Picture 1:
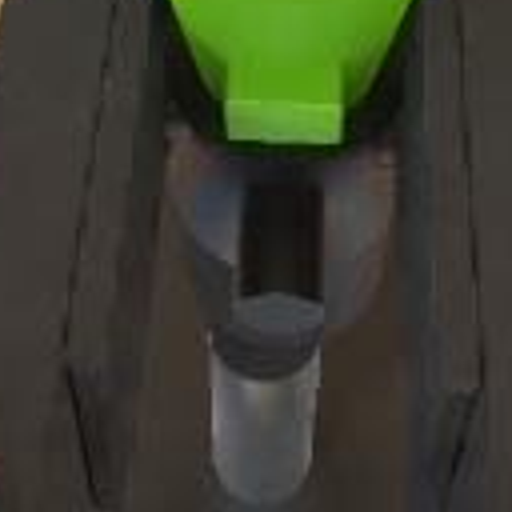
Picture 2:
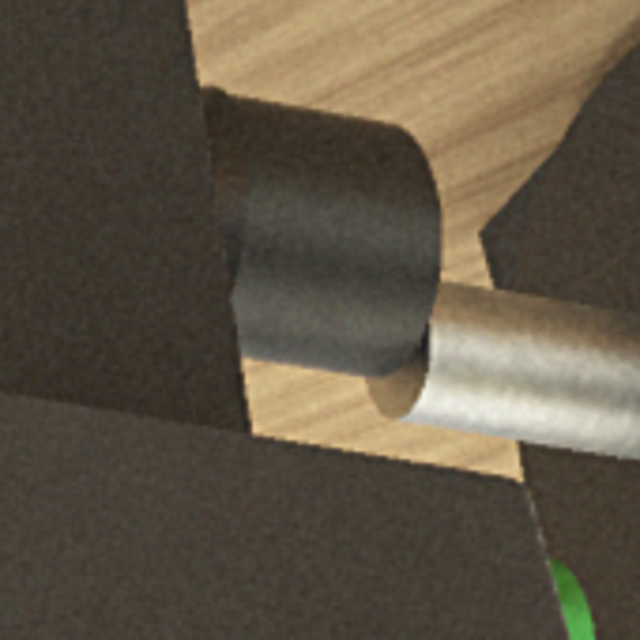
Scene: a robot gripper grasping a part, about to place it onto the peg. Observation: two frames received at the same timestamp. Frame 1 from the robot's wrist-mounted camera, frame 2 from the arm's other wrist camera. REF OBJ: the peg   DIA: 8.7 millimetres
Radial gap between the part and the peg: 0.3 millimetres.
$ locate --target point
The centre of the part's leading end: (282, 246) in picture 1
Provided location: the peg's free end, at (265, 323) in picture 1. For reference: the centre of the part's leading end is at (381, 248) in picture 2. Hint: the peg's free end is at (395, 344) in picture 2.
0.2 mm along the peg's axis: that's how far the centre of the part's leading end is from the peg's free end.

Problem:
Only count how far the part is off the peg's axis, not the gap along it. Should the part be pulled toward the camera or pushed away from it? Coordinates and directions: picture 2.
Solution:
pulled
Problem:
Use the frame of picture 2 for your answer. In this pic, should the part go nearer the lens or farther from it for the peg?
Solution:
Nearer
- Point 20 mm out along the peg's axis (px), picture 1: (267, 191)
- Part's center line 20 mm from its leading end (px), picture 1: (285, 111)
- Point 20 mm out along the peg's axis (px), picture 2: (85, 292)
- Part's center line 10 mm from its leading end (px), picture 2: (234, 223)
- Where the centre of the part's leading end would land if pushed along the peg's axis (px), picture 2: (384, 248)
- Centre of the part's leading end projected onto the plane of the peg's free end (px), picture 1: (282, 247)
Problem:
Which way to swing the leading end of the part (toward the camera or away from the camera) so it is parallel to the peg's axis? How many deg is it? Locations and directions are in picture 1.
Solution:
0°
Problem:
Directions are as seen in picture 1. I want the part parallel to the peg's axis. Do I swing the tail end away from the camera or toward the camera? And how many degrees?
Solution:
0°
